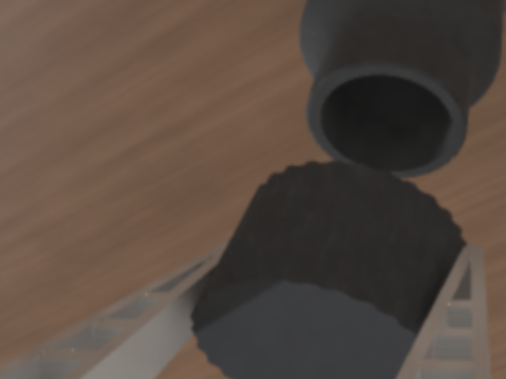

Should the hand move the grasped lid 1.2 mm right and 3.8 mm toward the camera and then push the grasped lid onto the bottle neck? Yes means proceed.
No. That move goes the wrong way. Swing the grasped lid's rear end 8° right and 3° toward the camera, pivoting on its leading end. Shift the grasped lid 1.2 mm right and 3.8 mm away from the camera. Then slide it straight on.
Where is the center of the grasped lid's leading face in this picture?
(360, 237)
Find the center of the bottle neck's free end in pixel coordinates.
(387, 125)
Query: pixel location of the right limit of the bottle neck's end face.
(462, 139)
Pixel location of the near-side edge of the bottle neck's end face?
(398, 67)
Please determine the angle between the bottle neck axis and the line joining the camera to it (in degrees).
43°
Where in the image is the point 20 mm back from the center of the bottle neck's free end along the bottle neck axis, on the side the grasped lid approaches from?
(376, 180)
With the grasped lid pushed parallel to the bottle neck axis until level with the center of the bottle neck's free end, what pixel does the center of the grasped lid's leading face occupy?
(384, 113)
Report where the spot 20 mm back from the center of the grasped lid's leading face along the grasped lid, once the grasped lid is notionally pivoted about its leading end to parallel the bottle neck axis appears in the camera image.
(345, 312)
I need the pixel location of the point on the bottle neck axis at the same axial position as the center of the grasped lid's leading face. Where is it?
(363, 249)
